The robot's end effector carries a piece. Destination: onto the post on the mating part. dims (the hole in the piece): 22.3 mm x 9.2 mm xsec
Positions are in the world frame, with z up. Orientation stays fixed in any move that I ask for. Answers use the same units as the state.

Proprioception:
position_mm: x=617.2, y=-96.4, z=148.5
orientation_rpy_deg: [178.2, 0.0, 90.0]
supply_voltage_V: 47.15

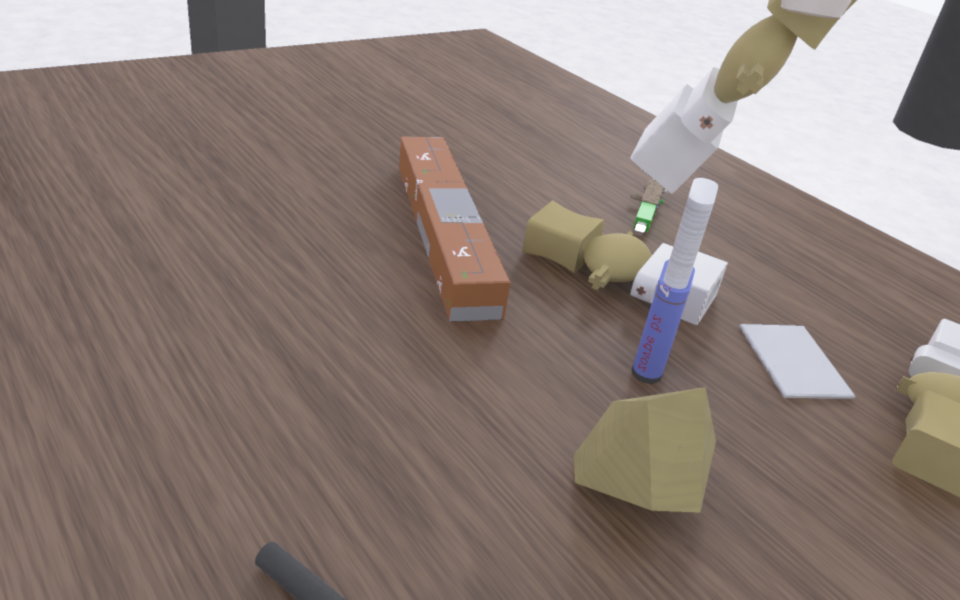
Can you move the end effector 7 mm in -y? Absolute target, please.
x=617.2, y=-103.4, z=148.5
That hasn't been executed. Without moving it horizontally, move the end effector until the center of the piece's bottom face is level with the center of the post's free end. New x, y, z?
x=617.2, y=-96.4, z=141.7
